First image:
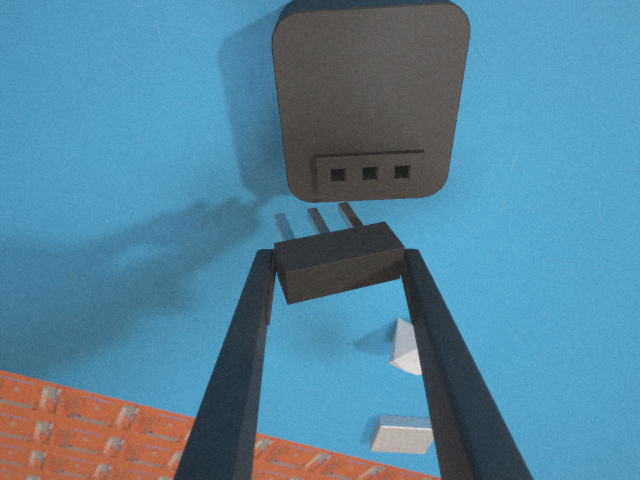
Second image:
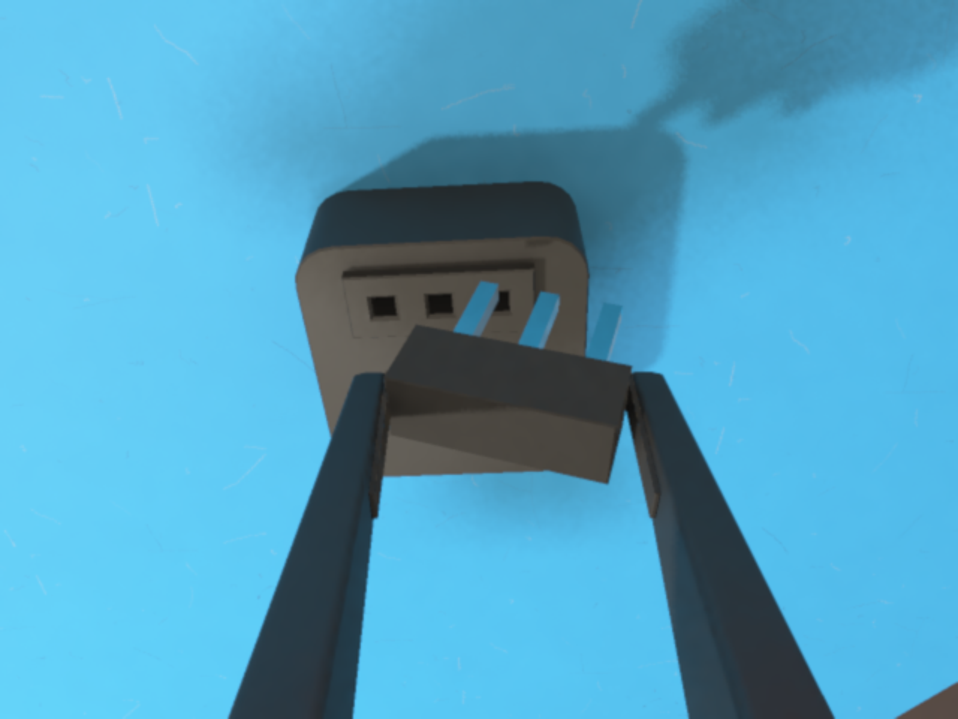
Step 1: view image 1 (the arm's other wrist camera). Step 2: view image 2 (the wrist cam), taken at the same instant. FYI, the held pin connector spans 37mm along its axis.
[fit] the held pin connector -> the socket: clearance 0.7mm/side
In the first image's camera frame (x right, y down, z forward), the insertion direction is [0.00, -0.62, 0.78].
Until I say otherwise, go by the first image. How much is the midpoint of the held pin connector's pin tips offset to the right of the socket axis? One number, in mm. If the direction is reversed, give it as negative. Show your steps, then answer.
Leading end at (311, 212), socket at (369, 174)
Gap along the axis ≈ 11.4 mm
Pushed straight in, it lands at (312, 195)
Its miss has a component of 58.5 px to the left
Scale that way ≈ 2.63 px/mm
Offset = 58.5 / 2.63 = 22.2 mm
So: -22.2
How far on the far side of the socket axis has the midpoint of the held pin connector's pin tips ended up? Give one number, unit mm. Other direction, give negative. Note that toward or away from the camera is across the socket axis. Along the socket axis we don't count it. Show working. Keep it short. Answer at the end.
The first image: leading end at (311, 212), socket at (369, 174)
The second image: leading end at (549, 300), socket at (440, 306)
Let g be the gap along the axis, d the offset away from the first image's camera, and s the offset to the right in the first image
s ≈ -22.2 mm
In the first image it looks 9.1 mm out along the axis: 0.5 g + 0.86 d + 0.12 s = 9.1
In the second image it looks -2.3 mm out along the axis: 0.57 g - 0.81 d + 0.14 s = -2.3
Solving: g = 11.4 mm, d = 7.0 mm
So: 7.0
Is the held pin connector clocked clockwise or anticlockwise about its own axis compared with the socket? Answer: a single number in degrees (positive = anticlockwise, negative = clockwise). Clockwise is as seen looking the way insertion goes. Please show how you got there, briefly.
Across its leading end, its midline runs from (274, 218) to (347, 205)
Matched to the socket, that would run from (274, 220) to (347, 204)
So it's rolled about 3° clockwise
So: -3
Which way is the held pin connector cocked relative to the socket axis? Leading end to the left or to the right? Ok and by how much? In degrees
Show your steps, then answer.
Leading end at (311, 212)
30 mm back along its center line: (339, 262)
If it were straight, that would be at (310, 267)
The difference has a component of 29.3 px to the right
At about 3.22 px/mm, that's 29.3 / 3.22 = 9.1 mm
Its tail end leans asin(9.1 / 30) = 18° that way, so its leading end points to the left
So: 18° left
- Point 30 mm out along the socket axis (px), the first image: (378, 221)
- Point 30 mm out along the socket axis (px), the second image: (434, 401)
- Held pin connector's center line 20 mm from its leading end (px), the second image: (522, 366)
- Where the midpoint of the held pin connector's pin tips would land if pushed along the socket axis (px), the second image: (545, 268)
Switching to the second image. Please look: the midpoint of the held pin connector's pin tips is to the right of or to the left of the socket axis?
Right
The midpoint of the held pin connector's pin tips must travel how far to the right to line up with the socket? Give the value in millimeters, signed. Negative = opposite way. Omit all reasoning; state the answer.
-21.8
